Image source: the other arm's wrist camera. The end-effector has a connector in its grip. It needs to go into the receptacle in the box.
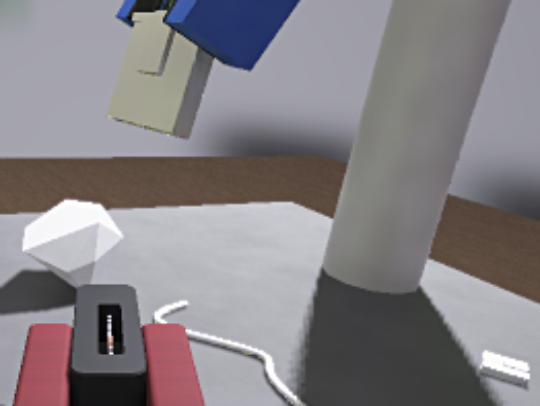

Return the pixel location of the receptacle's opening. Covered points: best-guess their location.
(110, 327)

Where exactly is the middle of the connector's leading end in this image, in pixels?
(144, 128)

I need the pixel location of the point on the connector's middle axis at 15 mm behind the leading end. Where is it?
(166, 58)

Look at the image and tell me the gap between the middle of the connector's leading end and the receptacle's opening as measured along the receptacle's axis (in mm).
42.9

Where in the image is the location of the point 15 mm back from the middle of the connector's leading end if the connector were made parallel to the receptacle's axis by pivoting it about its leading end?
(146, 55)

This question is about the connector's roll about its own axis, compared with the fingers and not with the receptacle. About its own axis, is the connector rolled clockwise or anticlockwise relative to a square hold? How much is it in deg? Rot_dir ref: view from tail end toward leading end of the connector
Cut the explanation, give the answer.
19.1° anticlockwise

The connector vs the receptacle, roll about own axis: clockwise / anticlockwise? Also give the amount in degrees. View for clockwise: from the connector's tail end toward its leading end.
33.5° anticlockwise

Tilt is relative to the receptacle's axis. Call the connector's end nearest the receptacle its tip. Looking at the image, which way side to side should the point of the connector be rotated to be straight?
Right

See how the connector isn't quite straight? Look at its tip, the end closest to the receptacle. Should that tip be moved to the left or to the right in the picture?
Right

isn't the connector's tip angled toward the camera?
yes

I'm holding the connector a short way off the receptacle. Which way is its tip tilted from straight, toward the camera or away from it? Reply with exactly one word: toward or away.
toward

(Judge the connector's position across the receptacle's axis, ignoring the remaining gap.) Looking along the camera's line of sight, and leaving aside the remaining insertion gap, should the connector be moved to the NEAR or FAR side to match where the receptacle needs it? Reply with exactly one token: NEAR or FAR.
NEAR

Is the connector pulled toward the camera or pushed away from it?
pushed
